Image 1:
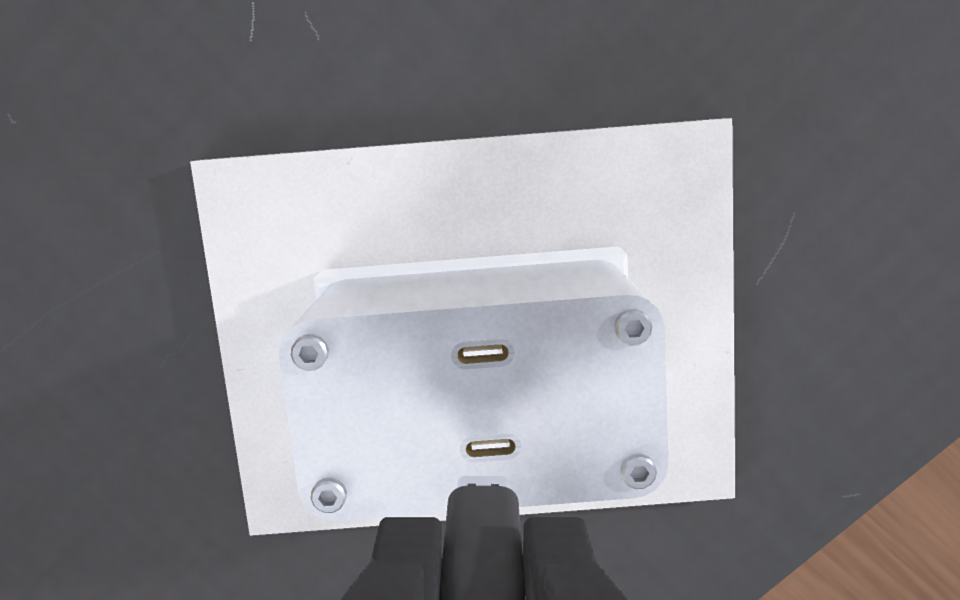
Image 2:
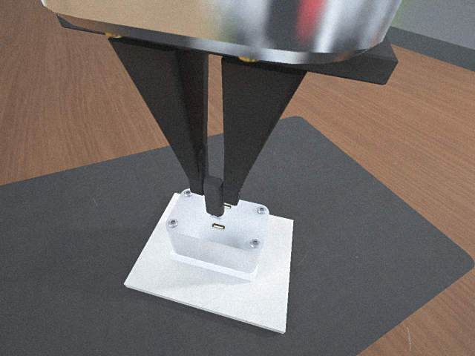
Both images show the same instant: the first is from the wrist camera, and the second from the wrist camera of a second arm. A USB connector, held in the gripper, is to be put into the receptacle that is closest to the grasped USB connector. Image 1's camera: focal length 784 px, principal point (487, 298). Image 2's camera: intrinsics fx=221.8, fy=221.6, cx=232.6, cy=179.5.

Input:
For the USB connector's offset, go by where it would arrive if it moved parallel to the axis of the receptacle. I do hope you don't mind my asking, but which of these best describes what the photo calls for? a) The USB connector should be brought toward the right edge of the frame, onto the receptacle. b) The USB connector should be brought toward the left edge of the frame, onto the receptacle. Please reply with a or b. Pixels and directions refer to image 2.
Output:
a

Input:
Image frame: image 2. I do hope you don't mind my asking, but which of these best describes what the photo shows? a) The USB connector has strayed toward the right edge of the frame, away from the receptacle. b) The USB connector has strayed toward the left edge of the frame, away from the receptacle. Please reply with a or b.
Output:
b

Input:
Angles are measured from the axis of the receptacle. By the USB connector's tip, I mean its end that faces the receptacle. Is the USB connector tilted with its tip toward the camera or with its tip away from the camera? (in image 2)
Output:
It's tilted 2° with its tip away from the camera.

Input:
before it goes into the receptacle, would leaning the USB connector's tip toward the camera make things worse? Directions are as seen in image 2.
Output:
no

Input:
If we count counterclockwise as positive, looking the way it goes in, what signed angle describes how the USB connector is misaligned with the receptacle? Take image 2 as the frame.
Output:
-5°

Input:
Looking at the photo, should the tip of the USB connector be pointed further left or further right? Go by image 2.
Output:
It should be pointed further left.

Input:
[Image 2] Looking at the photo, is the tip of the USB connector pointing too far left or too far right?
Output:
It's pointing too far right.

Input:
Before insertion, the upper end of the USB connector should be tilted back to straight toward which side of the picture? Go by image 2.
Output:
Right
